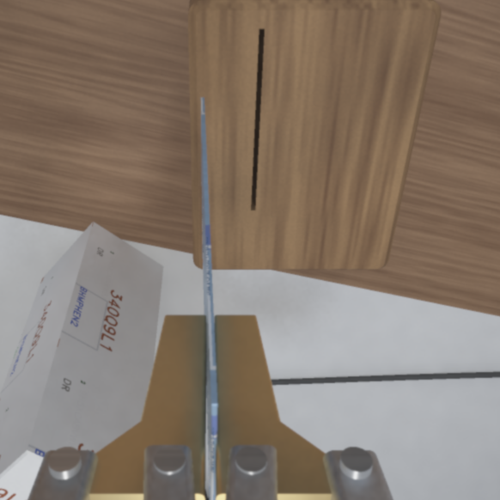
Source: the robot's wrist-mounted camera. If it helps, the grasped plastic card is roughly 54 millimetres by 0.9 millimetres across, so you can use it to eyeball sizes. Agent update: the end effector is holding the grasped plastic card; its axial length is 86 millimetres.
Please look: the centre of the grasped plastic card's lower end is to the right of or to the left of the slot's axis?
Left

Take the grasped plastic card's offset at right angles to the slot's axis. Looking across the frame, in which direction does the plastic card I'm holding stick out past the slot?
To the left.

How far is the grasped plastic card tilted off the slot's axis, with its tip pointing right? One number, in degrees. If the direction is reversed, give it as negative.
-1.2

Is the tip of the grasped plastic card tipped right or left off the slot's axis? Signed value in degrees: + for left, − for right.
1.2

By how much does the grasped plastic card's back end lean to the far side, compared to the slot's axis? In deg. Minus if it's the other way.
7.4

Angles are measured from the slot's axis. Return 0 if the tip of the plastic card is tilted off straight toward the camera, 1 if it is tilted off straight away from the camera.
0

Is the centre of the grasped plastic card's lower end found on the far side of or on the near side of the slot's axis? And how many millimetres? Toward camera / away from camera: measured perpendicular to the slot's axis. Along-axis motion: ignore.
13.0 mm to the far side

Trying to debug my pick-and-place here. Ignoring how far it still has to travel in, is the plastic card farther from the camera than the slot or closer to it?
Farther
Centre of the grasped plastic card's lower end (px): x=203, y=182
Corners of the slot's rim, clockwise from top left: x=258, y=32, x=264, y=32, x=255, y=208, x=250, y=208
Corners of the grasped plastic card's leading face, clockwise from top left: x=200, y=102, x=204, y=102, x=205, y=247, x=202, y=247
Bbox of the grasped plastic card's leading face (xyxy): [200, 102, 205, 247]
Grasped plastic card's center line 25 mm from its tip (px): x=205, y=243
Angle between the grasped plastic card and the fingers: 15.5 deg
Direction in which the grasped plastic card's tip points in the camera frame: [-0.03, -0.66, 0.75]
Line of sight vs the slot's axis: 26.0 deg
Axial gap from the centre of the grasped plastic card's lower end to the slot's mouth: 5.5 mm
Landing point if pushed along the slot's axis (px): x=203, y=172
